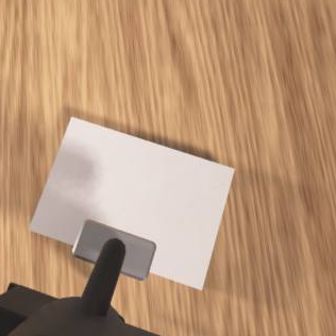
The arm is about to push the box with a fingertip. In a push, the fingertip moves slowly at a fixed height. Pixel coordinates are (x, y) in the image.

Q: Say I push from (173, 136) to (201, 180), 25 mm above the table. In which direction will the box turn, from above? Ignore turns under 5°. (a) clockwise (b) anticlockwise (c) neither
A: a
